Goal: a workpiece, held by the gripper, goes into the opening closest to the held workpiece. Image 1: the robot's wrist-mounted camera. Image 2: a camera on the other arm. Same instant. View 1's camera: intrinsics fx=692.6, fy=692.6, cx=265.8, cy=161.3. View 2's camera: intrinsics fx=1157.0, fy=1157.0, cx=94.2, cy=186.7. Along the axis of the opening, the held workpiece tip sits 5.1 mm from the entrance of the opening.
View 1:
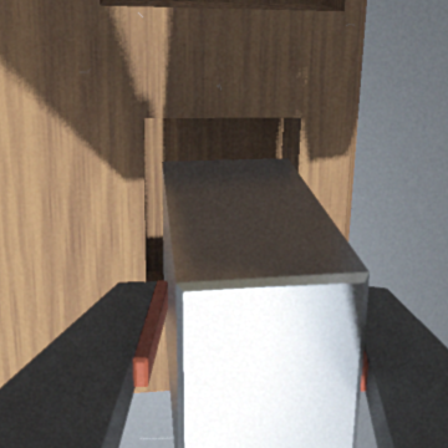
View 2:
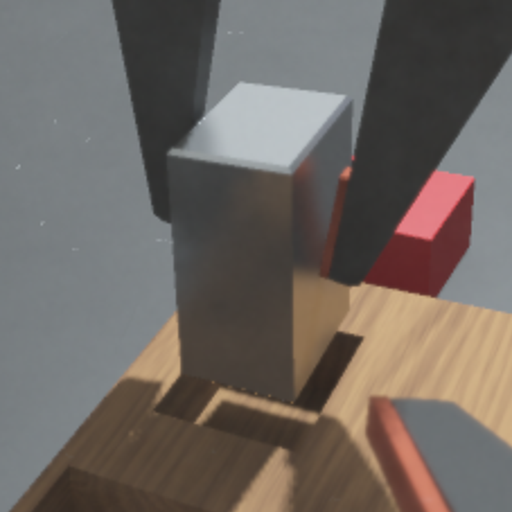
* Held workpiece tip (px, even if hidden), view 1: [224, 239]
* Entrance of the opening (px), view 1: [222, 214]
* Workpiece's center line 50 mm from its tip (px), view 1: [268, 384]
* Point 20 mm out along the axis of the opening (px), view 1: [234, 254]
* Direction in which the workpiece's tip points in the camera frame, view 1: [-0.18, -0.29, 0.94]
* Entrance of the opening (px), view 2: [261, 372]
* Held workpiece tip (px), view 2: [267, 344]
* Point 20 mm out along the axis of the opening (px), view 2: [259, 295]
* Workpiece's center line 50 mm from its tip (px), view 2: [262, 136]
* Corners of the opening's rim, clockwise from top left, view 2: [232, 306], [365, 336], [297, 452], [152, 411]
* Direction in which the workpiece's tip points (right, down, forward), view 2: [0.09, 0.88, 0.47]
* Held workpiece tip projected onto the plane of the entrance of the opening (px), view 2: [267, 363]
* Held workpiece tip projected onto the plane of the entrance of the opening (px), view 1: [221, 229]
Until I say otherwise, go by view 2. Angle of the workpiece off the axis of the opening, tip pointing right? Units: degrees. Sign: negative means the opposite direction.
0.0
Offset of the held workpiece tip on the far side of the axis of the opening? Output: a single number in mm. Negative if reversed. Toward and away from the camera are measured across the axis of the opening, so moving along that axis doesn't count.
3.2
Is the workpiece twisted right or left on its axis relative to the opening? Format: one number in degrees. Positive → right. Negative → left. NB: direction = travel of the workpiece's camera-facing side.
0.6
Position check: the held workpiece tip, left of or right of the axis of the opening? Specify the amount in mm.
Right, 1.3 mm
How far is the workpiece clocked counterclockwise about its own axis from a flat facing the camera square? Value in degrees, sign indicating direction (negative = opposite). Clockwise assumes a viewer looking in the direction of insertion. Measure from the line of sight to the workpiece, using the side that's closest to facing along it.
-22.2
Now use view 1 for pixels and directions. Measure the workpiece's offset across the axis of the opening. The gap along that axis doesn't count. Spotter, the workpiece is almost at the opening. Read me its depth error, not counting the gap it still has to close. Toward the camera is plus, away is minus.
-3.3 mm
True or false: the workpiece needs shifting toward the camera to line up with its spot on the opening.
True
